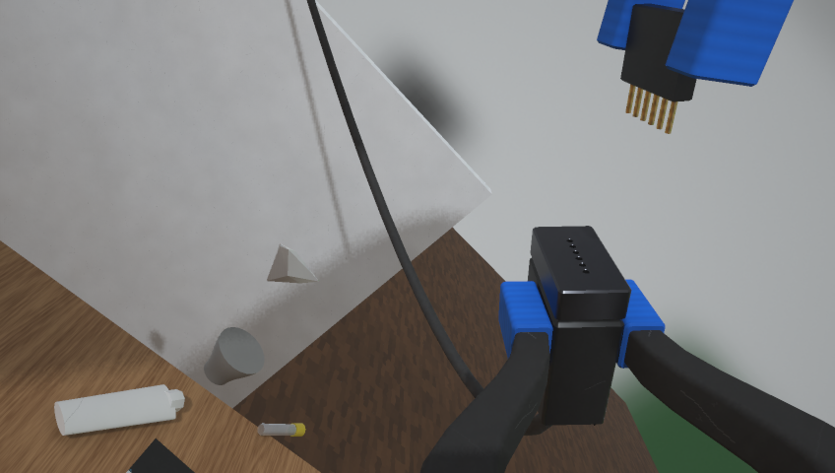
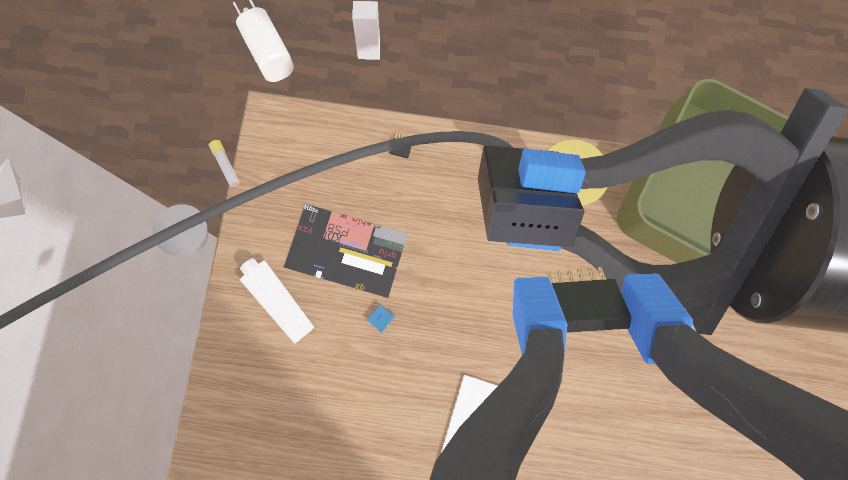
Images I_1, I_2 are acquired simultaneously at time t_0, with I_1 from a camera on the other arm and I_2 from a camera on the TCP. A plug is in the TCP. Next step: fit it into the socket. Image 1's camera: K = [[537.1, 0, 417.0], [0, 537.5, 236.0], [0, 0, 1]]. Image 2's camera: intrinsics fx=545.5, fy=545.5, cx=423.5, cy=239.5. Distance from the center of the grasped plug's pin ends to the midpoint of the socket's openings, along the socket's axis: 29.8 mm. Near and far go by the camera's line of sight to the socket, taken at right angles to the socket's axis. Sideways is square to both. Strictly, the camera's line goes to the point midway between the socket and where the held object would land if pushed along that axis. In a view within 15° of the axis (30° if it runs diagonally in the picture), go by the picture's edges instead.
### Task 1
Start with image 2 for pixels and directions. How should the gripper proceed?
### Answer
Roll the plug 11° clockwise, as seen from its back end. Move the plug 6.2 mm to the left and 5.9 mm away from the viewer. Then slide it straight in.
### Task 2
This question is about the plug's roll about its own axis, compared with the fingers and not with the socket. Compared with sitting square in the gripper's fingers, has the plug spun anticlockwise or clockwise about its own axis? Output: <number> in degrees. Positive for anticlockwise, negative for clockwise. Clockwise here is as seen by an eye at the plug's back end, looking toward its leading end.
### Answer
3
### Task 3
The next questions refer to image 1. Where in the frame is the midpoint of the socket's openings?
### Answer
[577, 255]
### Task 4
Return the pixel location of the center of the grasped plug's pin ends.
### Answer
[646, 122]
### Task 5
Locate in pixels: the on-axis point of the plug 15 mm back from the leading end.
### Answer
[664, 35]
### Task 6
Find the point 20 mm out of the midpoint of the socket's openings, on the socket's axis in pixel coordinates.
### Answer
[590, 167]
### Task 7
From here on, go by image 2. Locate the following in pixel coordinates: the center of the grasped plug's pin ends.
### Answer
[573, 270]
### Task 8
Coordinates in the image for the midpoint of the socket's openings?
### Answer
[535, 226]
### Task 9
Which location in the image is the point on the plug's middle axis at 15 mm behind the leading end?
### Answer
[588, 312]
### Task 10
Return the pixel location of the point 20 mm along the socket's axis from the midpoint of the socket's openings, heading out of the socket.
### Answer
[547, 269]
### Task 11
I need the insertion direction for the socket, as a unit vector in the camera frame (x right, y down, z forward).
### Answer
[0.00, -0.60, 0.80]
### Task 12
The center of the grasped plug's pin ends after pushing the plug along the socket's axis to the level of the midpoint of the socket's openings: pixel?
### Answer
[551, 204]
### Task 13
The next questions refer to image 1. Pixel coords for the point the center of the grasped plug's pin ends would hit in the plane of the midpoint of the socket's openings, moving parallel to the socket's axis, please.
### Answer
[619, 261]
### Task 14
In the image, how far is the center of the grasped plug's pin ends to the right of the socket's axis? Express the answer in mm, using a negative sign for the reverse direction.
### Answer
8.6
